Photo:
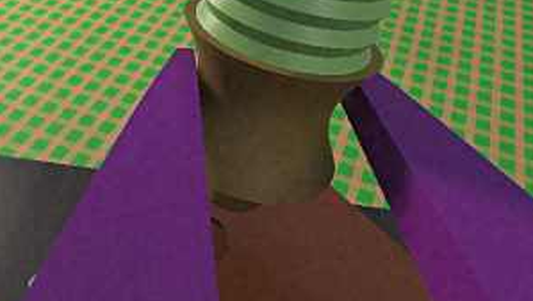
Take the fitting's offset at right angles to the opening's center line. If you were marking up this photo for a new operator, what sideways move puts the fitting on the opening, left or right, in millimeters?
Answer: Left, 8.7 mm
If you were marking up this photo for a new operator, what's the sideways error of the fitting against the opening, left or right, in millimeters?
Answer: Right, 8.7 mm
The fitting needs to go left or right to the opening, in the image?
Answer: Left
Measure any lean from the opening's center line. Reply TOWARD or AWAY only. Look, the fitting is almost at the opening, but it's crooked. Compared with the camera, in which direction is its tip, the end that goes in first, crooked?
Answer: TOWARD
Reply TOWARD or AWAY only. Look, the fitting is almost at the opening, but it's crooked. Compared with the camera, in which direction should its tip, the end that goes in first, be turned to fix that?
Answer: AWAY
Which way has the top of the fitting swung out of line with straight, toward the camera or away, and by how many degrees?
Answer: Away from the camera, 13°
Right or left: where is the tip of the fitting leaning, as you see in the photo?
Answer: left
